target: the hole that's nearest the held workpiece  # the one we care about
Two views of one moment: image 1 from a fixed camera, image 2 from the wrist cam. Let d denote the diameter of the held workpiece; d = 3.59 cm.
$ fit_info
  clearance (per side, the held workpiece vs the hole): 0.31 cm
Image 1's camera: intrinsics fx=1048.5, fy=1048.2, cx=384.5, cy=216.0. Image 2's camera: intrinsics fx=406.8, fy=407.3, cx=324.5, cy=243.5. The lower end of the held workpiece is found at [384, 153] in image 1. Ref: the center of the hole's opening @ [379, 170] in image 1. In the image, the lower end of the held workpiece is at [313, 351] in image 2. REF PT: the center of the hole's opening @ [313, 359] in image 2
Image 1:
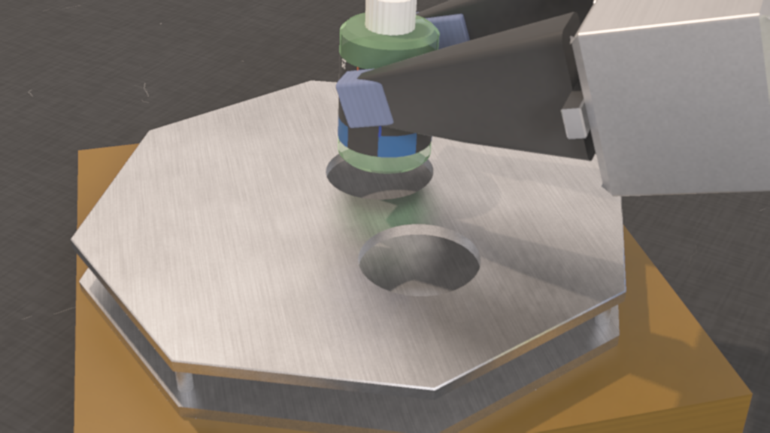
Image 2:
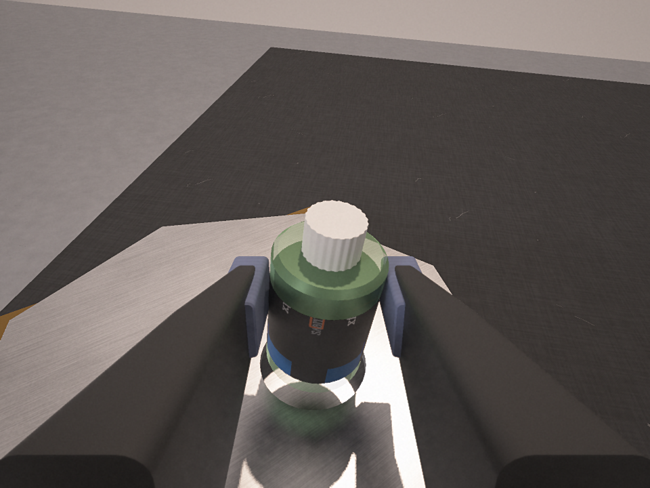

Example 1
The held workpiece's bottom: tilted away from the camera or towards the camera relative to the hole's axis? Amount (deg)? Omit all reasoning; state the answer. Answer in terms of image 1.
3° towards

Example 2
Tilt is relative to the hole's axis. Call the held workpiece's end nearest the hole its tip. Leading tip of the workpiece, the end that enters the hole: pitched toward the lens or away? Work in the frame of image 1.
Toward the lens

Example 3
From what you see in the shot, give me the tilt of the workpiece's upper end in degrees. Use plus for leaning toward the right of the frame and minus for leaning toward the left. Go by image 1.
3°

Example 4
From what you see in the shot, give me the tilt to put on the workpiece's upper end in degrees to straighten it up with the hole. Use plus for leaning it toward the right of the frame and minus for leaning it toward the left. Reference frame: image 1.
-3°

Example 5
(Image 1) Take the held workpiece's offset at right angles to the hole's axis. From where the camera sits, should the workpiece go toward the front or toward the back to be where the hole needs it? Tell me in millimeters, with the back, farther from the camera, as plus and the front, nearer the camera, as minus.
+0.9 mm

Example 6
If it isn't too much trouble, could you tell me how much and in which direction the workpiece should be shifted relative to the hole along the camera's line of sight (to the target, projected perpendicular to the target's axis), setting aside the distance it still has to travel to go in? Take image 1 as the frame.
0.9 mm away from the camera
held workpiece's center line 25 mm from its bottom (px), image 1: [386, 94]
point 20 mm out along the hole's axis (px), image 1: [379, 125]
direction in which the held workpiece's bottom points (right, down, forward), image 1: [-0.04, 0.86, 0.51]
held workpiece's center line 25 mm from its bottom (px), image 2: [321, 308]
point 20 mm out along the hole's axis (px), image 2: [315, 327]
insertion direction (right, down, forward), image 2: [-0.06, 0.78, 0.63]
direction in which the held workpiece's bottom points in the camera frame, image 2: [-0.12, 0.76, 0.64]
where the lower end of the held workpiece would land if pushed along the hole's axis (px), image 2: [312, 364]
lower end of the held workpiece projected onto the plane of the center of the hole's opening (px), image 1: [384, 171]
